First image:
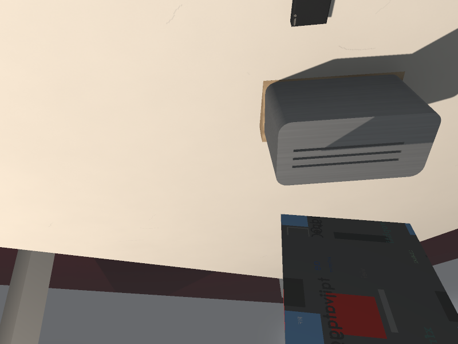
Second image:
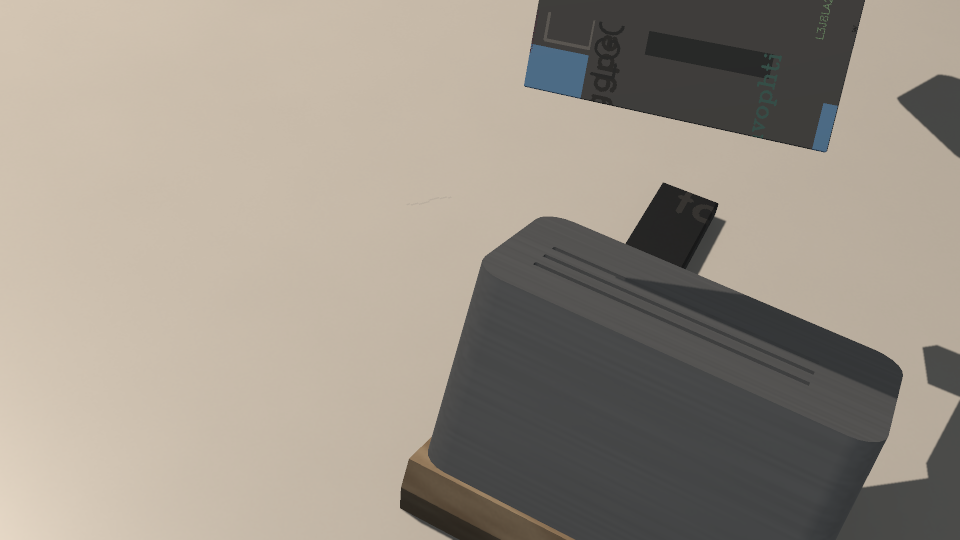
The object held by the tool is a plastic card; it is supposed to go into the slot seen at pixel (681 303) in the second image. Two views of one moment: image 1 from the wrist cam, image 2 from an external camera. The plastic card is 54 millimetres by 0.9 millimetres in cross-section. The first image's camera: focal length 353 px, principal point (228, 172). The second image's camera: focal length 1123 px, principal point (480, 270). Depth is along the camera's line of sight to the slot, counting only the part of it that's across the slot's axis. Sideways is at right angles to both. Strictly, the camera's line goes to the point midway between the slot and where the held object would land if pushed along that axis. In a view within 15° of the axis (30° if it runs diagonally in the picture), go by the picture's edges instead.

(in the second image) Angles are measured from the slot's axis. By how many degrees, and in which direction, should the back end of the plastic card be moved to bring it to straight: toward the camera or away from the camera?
9°, toward the camera
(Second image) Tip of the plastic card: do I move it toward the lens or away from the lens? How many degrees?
Away from the lens, 9°
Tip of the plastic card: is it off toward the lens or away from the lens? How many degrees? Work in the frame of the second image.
Toward the lens, 9°
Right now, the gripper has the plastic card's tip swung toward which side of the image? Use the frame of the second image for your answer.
Right
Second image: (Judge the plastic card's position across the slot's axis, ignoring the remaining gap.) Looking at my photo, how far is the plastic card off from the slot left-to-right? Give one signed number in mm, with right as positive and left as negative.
-13.6 mm
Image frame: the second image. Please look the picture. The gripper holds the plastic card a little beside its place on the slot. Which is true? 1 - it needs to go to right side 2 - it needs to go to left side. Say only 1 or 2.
1
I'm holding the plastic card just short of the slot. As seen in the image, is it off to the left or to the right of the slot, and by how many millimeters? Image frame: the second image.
To the left, 13.6 mm
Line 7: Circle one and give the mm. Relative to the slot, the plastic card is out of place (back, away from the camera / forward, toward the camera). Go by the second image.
Forward, toward the camera, 9.9 mm
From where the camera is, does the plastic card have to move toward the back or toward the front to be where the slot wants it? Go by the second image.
back
